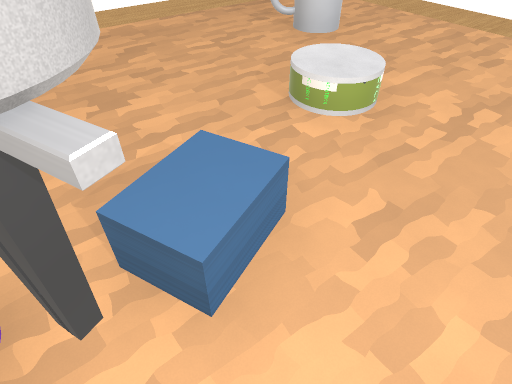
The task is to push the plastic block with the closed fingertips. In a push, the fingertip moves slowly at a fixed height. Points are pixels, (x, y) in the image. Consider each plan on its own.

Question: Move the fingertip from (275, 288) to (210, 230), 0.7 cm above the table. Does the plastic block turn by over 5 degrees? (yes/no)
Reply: no

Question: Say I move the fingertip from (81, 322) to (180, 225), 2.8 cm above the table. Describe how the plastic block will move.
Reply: It slides along with almost no turn.

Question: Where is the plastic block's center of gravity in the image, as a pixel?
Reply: (205, 211)

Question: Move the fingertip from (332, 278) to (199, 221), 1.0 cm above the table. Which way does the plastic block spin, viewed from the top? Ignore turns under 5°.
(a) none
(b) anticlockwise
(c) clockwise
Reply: a

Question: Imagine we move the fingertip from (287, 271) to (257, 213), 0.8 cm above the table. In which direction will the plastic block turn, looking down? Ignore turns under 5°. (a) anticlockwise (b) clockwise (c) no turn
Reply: a

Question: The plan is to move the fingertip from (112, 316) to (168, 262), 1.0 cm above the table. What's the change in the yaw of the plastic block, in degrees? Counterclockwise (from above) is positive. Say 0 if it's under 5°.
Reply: 0
